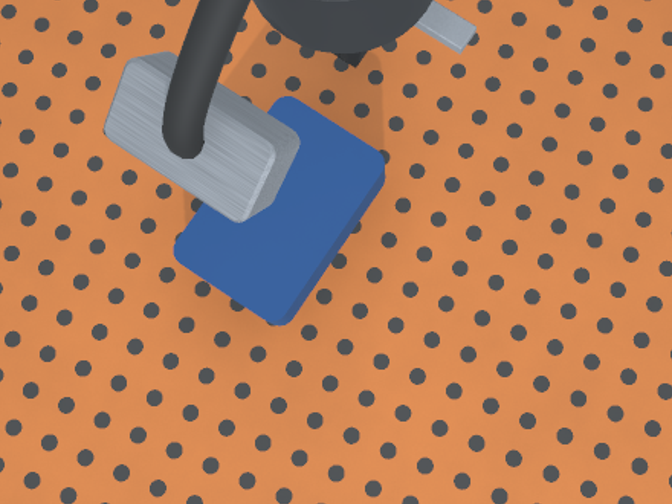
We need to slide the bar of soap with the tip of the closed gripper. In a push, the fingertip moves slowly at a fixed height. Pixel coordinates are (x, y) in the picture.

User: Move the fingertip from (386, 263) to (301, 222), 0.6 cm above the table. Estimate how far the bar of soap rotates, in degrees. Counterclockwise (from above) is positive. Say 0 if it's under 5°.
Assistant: 0
